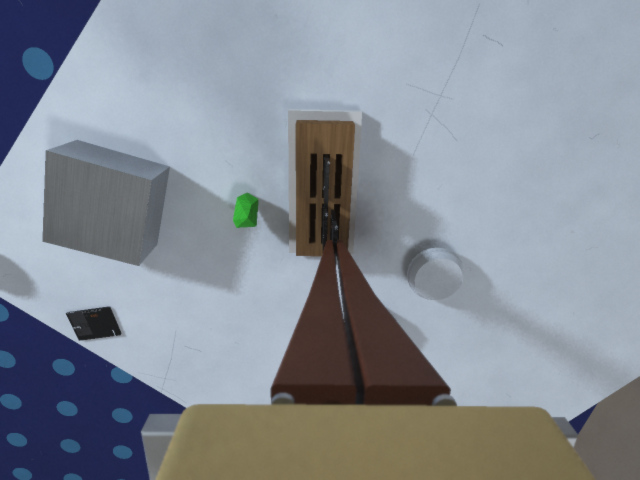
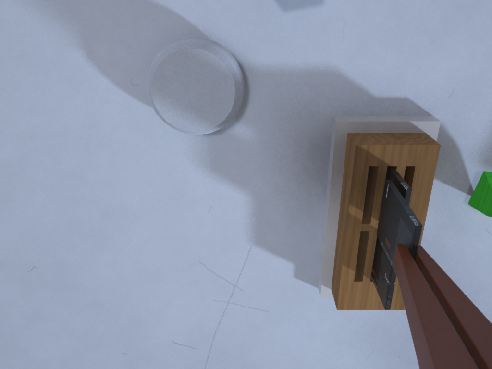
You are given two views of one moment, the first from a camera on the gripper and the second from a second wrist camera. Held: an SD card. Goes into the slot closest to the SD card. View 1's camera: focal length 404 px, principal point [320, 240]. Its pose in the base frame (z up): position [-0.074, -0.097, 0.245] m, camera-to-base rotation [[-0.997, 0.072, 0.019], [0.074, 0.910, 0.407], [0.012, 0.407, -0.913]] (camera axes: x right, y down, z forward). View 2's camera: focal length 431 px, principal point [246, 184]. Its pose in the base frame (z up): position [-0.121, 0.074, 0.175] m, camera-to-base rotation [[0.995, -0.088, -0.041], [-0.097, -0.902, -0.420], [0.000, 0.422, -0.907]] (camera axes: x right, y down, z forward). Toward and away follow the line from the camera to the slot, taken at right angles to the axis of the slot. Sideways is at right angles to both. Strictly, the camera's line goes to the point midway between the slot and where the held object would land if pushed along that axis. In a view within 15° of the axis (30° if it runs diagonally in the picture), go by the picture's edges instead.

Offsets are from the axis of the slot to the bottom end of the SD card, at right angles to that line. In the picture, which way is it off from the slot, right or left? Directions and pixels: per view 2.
right

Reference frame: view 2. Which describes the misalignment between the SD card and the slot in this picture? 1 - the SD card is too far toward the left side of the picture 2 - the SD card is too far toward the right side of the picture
2

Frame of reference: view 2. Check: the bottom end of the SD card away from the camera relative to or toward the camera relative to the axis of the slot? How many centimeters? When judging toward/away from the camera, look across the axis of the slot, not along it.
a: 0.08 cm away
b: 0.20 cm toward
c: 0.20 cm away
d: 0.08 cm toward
c
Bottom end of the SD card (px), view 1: [332, 229]
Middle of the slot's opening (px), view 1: [336, 224]
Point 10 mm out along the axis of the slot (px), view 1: [337, 230]
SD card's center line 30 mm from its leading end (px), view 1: [334, 250]
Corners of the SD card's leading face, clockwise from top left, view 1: [331, 209], [334, 209], [333, 248], [329, 248]
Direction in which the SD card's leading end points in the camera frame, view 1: [-0.01, -0.38, 0.92]
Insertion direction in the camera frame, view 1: [-0.01, -0.41, 0.91]
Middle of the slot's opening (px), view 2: [369, 196]
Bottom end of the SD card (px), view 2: [383, 207]
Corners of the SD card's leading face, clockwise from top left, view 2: [385, 179], [390, 179], [381, 234], [376, 234]
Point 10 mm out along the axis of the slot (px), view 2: [376, 207]
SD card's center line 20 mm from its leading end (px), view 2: [400, 237]
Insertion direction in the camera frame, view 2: [0.00, -0.42, 0.91]
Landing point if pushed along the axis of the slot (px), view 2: [376, 197]
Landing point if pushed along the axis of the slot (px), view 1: [331, 223]

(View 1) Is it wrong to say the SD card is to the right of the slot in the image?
Yes

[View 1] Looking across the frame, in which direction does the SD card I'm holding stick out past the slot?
To the left.

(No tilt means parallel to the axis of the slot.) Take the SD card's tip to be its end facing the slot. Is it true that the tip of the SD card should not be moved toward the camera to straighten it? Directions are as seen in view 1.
No
